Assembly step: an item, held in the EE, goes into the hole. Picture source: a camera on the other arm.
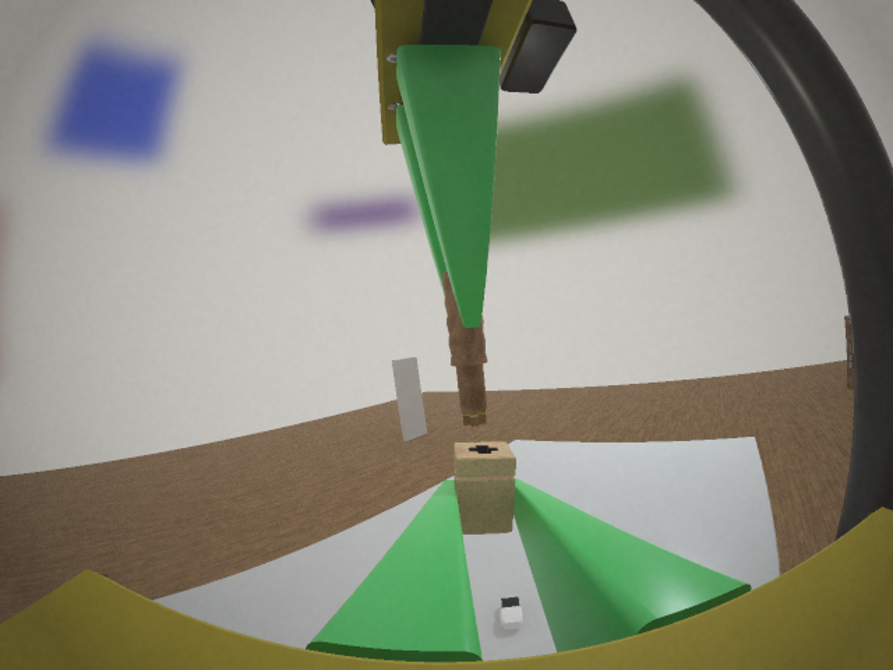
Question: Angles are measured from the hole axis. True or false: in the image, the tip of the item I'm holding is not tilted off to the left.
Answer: True
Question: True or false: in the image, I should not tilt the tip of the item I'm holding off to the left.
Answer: False
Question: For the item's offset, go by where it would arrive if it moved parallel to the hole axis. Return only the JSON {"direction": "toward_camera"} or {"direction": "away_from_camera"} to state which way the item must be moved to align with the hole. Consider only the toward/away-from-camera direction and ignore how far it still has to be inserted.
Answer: {"direction": "toward_camera"}
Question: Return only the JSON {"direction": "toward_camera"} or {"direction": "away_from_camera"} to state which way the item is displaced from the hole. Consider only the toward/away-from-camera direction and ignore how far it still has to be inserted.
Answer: {"direction": "away_from_camera"}
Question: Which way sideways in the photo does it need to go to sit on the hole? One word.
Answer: right
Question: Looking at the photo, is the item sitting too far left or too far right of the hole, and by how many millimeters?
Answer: Too far left, 3.0 mm
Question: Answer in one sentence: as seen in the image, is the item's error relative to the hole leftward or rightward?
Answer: Its error is leftward.
